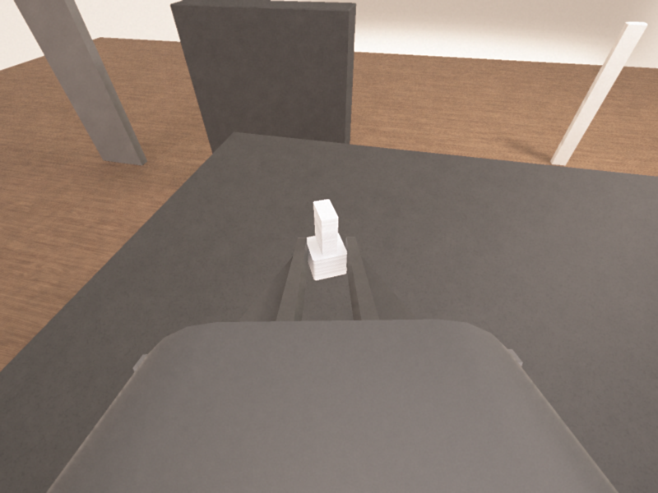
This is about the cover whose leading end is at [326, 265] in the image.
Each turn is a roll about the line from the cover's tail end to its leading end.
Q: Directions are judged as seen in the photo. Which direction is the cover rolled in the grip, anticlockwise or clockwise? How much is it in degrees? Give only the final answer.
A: 15.2° anticlockwise
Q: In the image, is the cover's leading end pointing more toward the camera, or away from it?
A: Away
